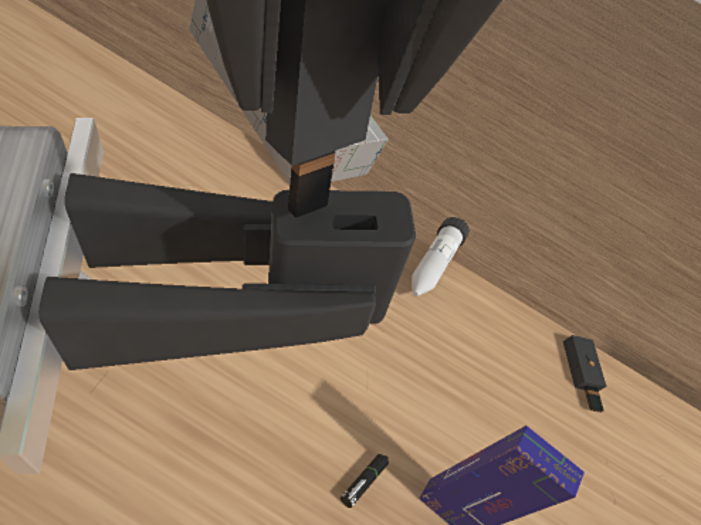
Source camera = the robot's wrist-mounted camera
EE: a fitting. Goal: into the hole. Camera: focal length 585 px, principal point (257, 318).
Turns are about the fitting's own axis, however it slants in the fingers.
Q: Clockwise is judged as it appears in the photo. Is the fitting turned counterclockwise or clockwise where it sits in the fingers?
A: Counterclockwise

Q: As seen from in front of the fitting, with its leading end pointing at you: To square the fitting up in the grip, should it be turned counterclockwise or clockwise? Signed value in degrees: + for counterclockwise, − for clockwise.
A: 31

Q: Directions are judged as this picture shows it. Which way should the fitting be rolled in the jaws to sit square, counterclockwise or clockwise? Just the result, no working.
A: Clockwise
